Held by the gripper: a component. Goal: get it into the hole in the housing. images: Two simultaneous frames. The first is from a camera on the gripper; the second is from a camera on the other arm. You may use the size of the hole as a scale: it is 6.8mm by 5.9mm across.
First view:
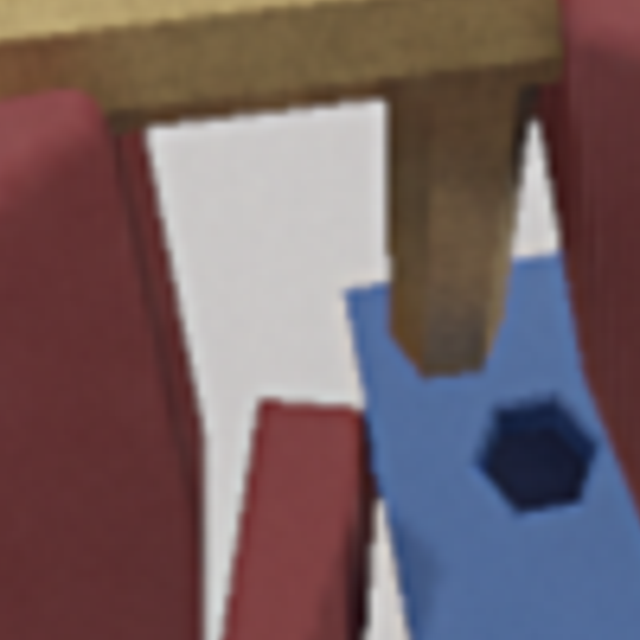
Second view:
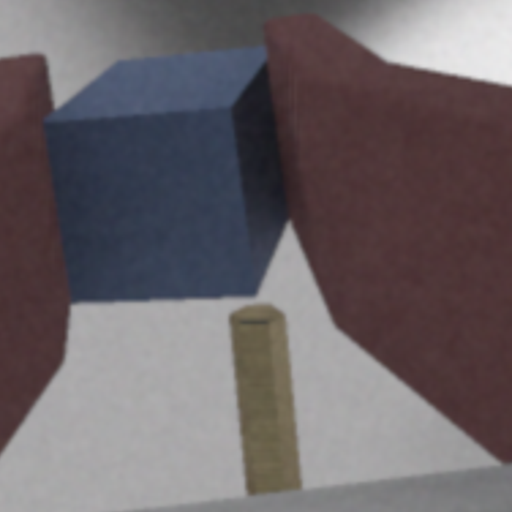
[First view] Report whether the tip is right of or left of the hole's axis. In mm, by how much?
left, 4.6 mm

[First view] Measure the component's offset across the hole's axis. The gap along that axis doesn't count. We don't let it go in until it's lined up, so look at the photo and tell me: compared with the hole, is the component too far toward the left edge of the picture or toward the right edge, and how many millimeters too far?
Toward the left edge, 4.6 mm

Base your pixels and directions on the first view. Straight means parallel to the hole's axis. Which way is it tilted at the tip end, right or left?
left

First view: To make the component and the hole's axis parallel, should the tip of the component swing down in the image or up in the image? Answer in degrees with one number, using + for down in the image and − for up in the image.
+1

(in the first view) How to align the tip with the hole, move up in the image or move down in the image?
down

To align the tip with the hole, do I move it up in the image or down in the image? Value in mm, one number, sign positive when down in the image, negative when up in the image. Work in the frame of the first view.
+4.9
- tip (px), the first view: x=444, y=327
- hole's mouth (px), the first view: x=537, y=456
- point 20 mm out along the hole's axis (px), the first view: x=537, y=376
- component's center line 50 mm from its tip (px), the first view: x=464, y=47
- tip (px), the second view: x=256, y=311
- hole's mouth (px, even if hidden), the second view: x=199, y=239
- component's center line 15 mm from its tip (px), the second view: x=269, y=441
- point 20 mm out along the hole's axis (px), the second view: x=225, y=417
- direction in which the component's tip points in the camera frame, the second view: [-0.11, -0.99, -0.10]
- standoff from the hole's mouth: 10.4 mm
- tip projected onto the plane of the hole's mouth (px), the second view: x=243, y=221
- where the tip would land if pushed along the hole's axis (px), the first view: x=449, y=370

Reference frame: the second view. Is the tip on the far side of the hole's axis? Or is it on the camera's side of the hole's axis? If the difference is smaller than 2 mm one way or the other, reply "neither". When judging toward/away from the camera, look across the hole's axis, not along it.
far side

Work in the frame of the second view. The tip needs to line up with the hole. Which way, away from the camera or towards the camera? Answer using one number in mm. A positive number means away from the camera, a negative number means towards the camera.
-4.5
